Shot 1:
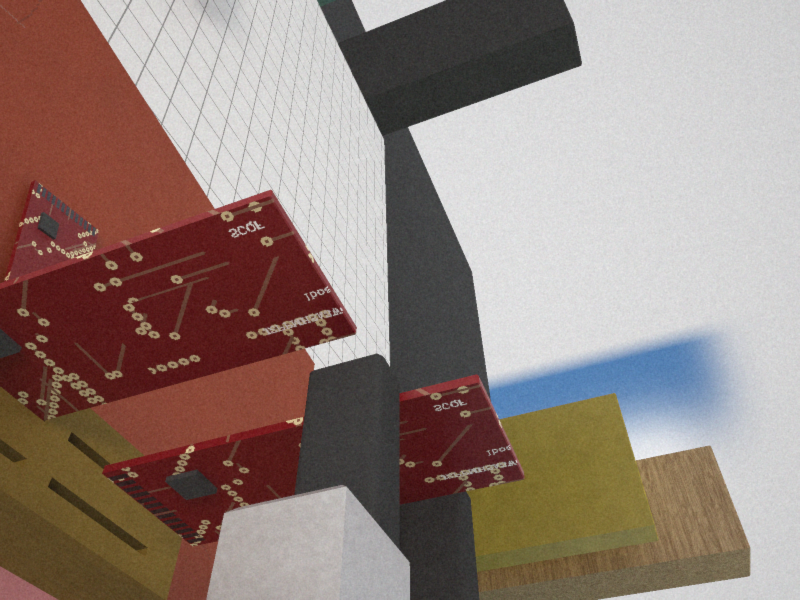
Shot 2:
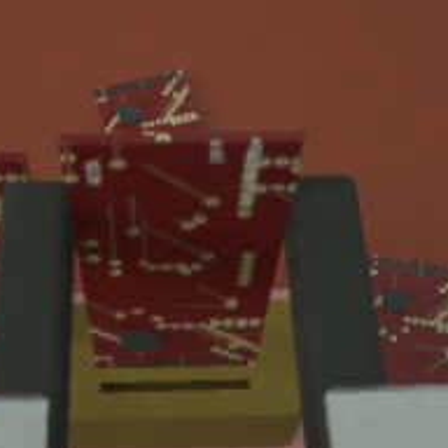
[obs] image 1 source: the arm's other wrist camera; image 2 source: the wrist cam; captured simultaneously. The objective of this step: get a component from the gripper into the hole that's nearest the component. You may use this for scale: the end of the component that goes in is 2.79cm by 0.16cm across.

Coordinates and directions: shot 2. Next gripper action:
It's lined up and straight, so slide it straight in.
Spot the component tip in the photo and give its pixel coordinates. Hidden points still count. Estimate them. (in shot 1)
[150, 508]
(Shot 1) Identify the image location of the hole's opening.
[101, 519]
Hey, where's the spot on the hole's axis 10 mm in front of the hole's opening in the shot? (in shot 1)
[146, 509]
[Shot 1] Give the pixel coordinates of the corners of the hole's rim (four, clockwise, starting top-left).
[52, 477], [148, 547], [145, 557], [47, 487]
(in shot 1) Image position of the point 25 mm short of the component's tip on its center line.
[270, 482]
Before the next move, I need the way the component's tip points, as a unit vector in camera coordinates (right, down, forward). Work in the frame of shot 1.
[-0.93, 0.26, 0.25]
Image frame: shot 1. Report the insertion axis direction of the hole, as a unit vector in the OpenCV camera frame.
[-0.93, 0.27, 0.25]
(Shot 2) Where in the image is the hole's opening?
[175, 385]
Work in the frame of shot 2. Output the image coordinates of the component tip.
[175, 363]
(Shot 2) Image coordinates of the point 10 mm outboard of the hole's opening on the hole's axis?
[175, 365]
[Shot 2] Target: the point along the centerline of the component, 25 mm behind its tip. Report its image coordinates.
[177, 301]
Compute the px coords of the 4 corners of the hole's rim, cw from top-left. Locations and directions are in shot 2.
[99, 382], [250, 379], [251, 389], [99, 392]
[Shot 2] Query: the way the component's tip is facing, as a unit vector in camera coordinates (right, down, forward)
[-0.02, 0.52, 0.85]
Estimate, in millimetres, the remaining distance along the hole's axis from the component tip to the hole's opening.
11.1 mm
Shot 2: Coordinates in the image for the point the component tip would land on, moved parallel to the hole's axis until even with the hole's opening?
[175, 385]
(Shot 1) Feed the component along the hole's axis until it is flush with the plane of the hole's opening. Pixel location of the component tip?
[101, 519]
